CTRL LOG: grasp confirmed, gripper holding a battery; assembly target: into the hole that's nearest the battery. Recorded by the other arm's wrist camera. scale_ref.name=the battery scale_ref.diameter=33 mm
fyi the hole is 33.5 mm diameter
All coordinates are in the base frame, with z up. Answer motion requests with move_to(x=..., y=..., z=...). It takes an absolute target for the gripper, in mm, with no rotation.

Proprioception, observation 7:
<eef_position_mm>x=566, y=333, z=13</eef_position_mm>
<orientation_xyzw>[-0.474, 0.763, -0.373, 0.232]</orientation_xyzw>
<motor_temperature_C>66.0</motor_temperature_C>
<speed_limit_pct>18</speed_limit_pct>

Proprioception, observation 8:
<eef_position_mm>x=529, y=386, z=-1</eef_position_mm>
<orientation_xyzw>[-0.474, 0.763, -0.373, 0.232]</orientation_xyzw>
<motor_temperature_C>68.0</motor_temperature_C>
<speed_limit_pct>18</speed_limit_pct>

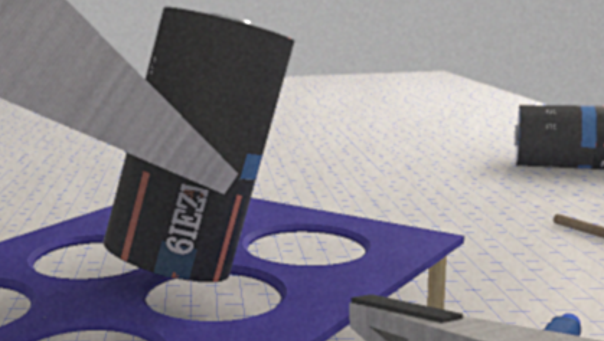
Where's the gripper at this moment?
x=529, y=386, z=-1
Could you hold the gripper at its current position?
move_to(x=529, y=386, z=-1)
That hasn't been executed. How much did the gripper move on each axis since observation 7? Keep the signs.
x=-37, y=53, z=-14
